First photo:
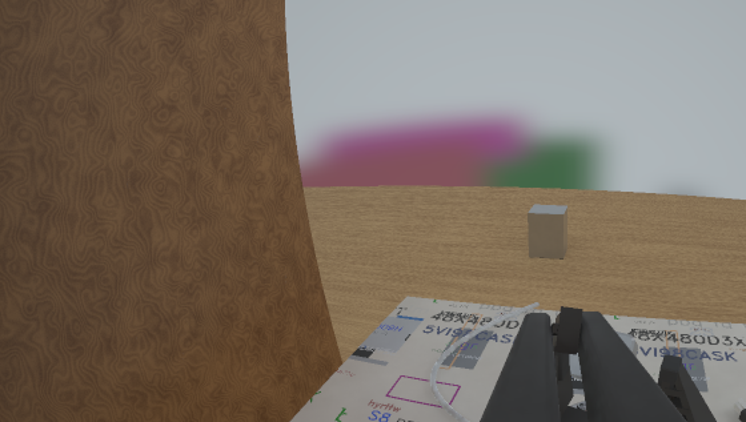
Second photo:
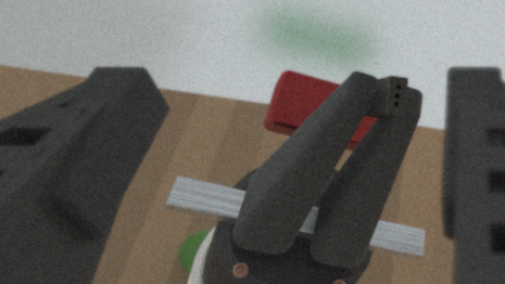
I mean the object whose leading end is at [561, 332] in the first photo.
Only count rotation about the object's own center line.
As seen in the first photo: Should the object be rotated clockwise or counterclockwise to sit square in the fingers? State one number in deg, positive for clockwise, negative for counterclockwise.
-9

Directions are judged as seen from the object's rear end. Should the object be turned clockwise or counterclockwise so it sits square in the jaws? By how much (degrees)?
9° counterclockwise

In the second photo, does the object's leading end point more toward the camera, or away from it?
Toward

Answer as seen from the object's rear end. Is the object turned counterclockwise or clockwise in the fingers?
Clockwise
